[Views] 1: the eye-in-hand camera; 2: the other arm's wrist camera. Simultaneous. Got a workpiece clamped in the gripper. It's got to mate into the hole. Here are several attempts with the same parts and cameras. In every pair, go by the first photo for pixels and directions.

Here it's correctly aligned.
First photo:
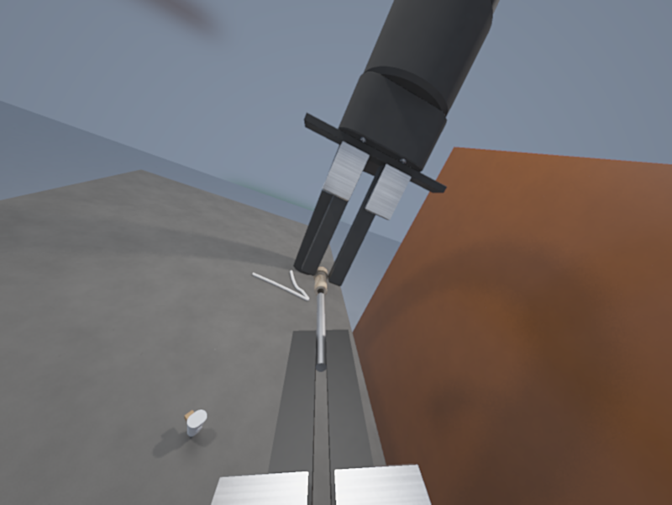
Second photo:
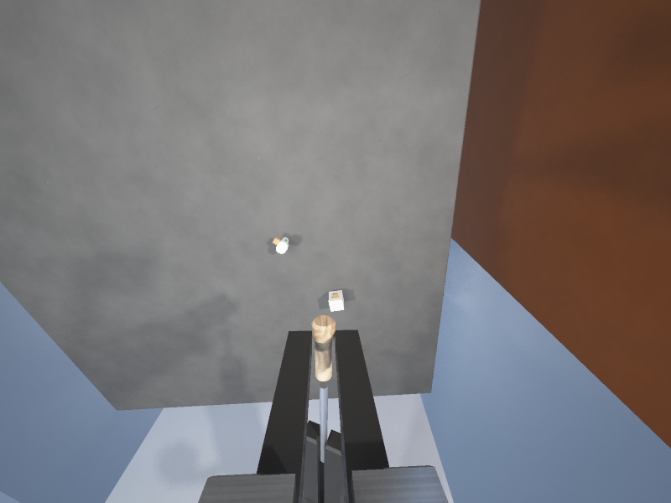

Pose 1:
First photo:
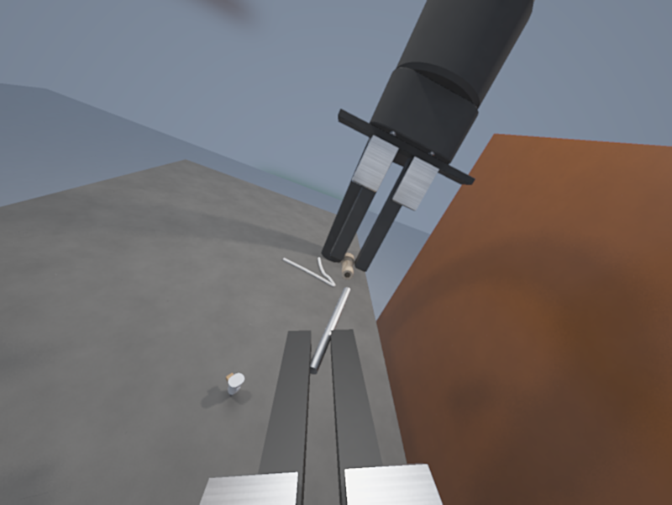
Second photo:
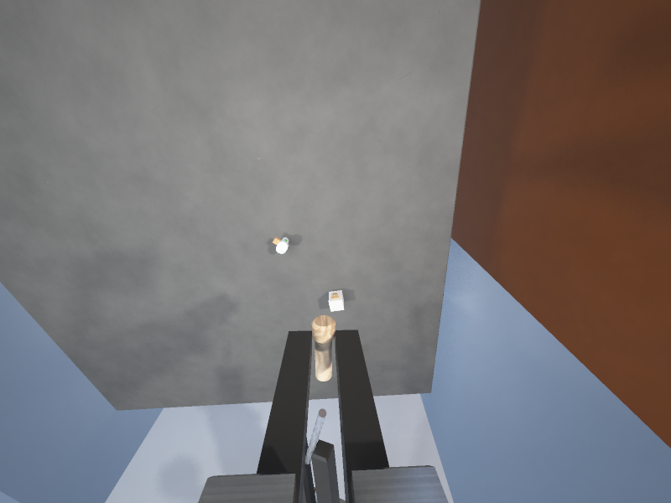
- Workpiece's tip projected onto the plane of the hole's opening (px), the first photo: (347, 273)
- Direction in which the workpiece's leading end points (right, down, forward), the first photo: [0.27, -0.40, 0.87]

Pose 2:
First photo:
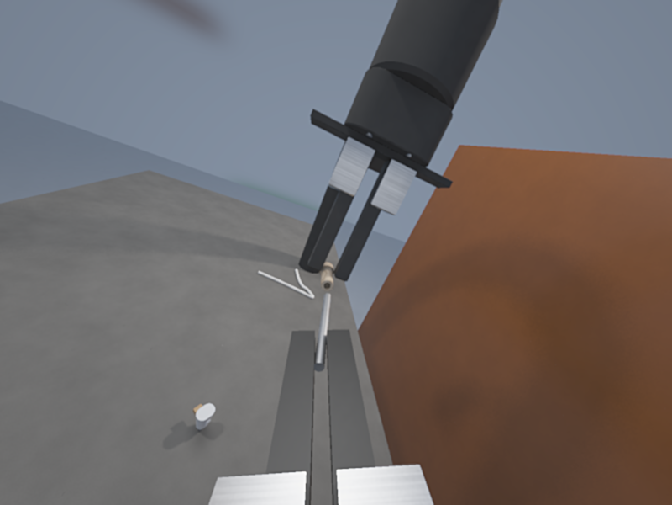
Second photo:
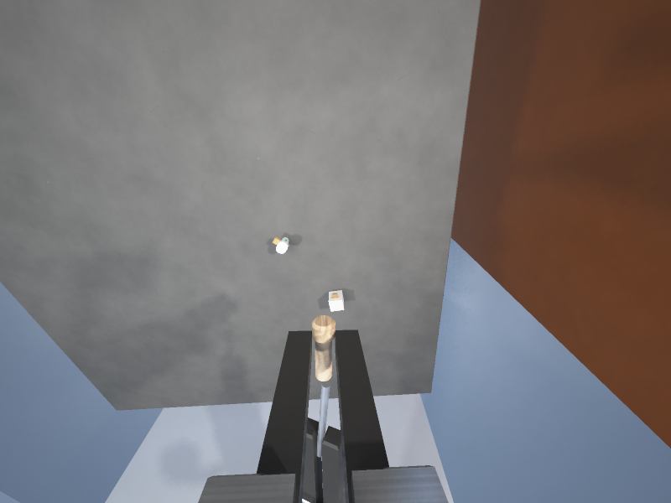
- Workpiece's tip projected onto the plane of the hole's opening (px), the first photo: (327, 289)
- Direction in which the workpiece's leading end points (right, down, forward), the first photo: [0.02, -0.29, 0.96]

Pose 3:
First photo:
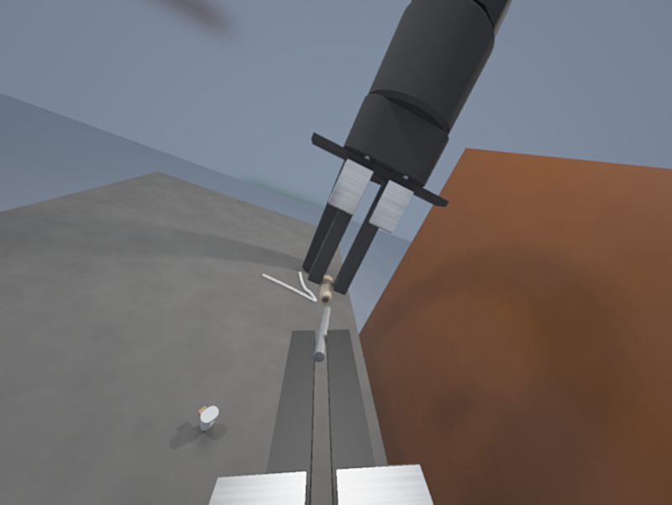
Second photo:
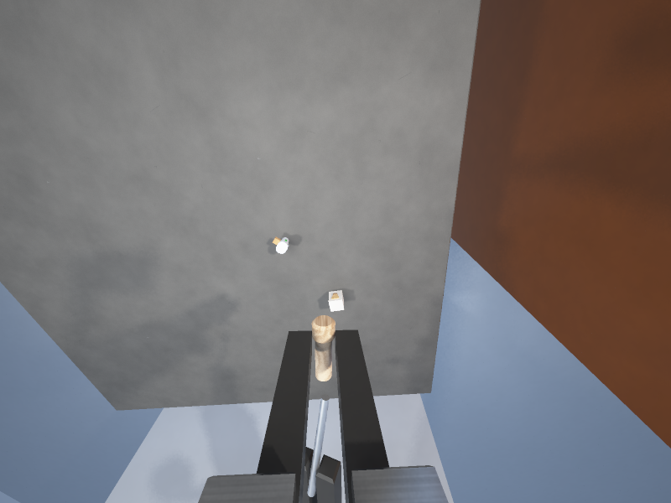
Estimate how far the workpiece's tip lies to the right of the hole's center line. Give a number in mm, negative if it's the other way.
1.6
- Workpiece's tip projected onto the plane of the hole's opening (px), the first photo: (327, 299)
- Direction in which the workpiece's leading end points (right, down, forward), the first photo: [0.02, -0.07, 1.00]

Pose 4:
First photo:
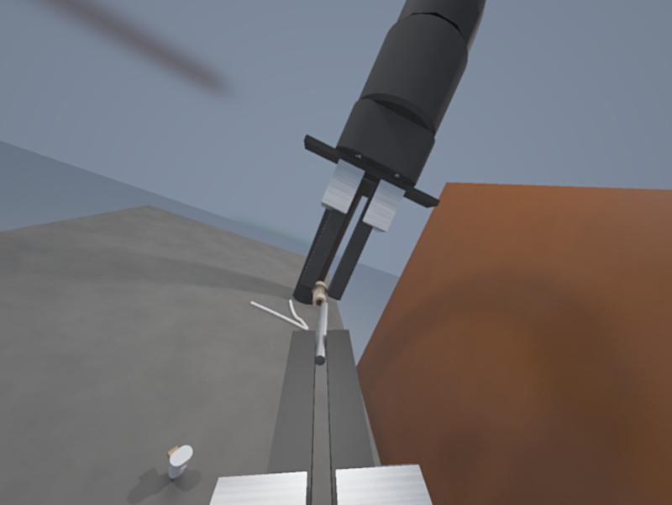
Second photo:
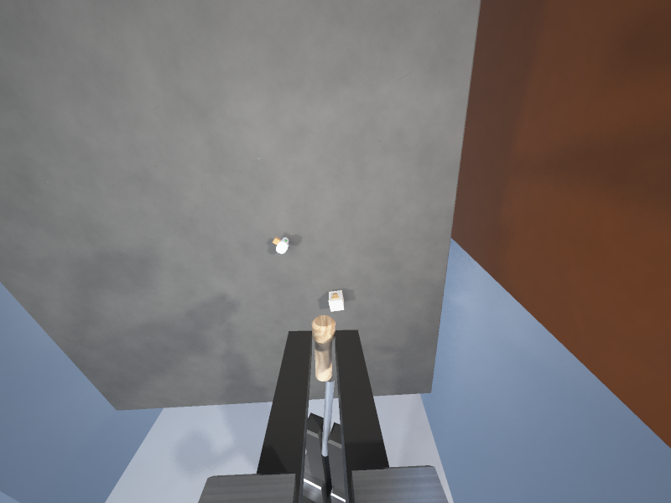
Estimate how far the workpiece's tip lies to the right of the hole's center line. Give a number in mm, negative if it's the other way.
3.9
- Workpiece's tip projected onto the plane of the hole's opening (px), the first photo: (324, 304)
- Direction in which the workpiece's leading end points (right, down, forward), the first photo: [-0.02, -0.14, 0.99]

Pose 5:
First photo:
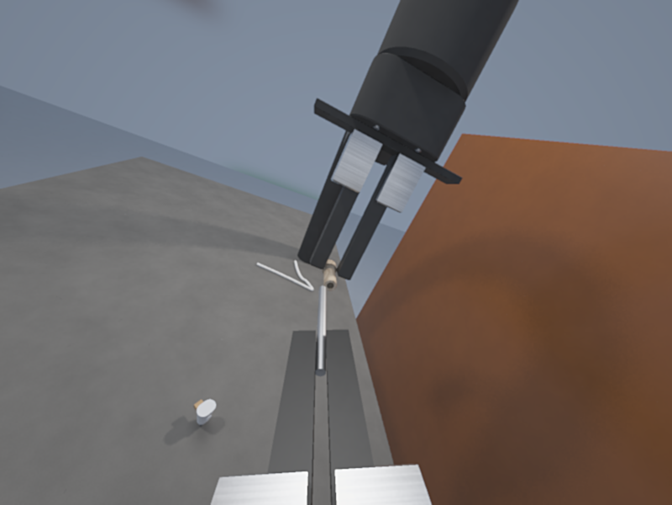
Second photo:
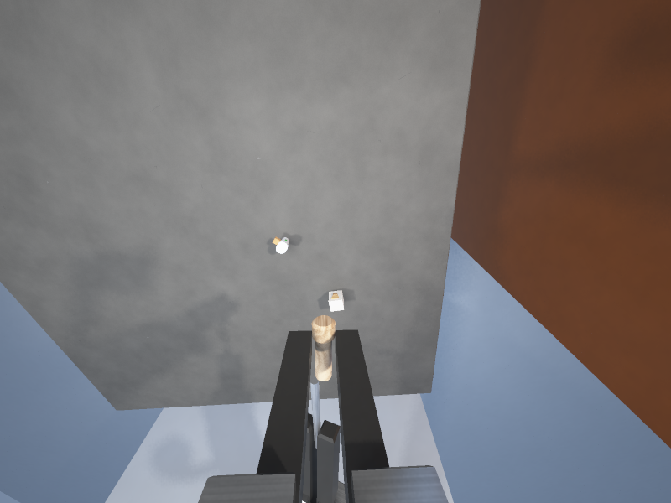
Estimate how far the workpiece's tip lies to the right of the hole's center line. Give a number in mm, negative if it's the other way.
-5.9
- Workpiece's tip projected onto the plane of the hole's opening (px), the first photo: (322, 284)
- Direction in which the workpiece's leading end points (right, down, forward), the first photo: [-0.04, -0.42, 0.91]
